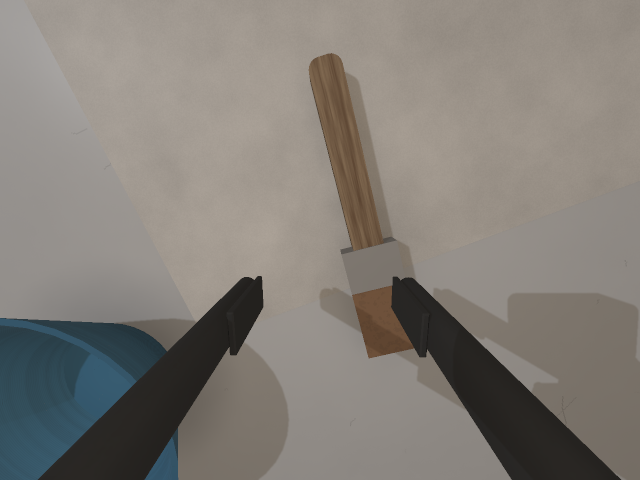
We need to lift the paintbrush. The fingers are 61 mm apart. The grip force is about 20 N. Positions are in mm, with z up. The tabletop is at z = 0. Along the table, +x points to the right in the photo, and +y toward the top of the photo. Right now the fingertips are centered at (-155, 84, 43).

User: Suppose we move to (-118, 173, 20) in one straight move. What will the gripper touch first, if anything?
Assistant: Nothing
